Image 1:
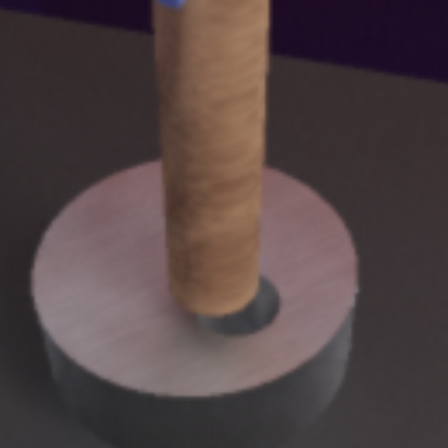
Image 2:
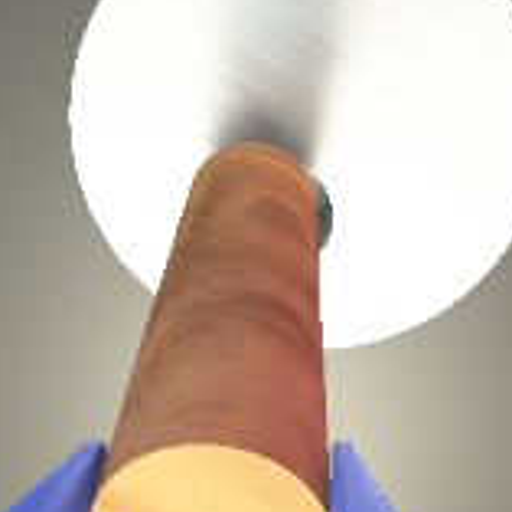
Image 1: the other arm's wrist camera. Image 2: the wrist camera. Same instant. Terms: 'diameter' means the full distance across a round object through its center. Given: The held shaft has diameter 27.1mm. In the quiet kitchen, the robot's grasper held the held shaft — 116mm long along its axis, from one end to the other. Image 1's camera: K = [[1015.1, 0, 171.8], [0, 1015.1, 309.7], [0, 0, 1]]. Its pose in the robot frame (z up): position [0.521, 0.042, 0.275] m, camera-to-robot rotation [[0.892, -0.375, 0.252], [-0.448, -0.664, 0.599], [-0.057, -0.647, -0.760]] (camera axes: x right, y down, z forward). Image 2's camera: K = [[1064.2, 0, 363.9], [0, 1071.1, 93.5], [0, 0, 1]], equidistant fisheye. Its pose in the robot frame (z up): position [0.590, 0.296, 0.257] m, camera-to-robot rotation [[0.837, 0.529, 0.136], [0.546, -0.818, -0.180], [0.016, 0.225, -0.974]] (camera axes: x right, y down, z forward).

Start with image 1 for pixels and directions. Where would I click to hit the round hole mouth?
[236, 302]
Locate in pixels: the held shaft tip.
[213, 282]
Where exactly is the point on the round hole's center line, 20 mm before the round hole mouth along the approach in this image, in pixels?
[235, 257]
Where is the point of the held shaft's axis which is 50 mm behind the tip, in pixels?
[211, 151]
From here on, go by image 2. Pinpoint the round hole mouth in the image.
[271, 216]
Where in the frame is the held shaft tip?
[251, 204]
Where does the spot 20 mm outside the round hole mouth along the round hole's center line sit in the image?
[265, 250]
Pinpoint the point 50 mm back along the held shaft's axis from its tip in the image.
[239, 303]
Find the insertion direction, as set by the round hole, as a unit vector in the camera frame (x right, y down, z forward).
[-0.02, -0.22, 0.97]
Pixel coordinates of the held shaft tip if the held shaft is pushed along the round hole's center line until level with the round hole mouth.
[255, 190]
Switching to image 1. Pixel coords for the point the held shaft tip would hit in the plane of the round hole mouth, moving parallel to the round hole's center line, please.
[213, 302]
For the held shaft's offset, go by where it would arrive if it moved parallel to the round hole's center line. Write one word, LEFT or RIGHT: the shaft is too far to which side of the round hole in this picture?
LEFT
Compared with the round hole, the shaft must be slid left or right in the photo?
Right
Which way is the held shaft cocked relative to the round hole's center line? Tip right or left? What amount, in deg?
left, 1°
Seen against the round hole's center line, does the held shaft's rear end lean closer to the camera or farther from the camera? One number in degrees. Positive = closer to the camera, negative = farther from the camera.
-2
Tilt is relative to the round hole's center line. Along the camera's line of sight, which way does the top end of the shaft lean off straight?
Away from the camera
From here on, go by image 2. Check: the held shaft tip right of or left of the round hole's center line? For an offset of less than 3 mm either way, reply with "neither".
left
